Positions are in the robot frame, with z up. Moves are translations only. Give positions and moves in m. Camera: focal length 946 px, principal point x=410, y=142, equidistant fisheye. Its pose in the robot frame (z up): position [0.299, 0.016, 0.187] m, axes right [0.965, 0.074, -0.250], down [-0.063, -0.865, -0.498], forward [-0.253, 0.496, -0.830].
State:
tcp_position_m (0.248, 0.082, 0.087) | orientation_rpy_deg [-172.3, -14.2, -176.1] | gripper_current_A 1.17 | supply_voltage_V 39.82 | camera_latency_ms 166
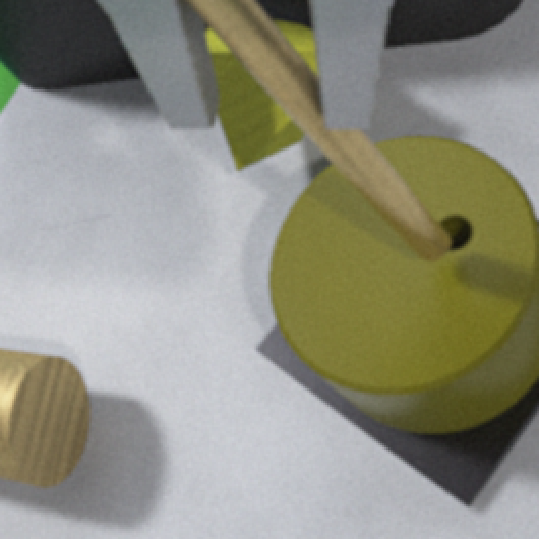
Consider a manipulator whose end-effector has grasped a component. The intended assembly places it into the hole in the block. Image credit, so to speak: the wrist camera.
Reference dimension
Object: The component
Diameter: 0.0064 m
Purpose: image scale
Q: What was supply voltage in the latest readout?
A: 39.82 V
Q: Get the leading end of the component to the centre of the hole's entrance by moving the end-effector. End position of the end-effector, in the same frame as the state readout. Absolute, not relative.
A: (0.250, 0.088, 0.080)
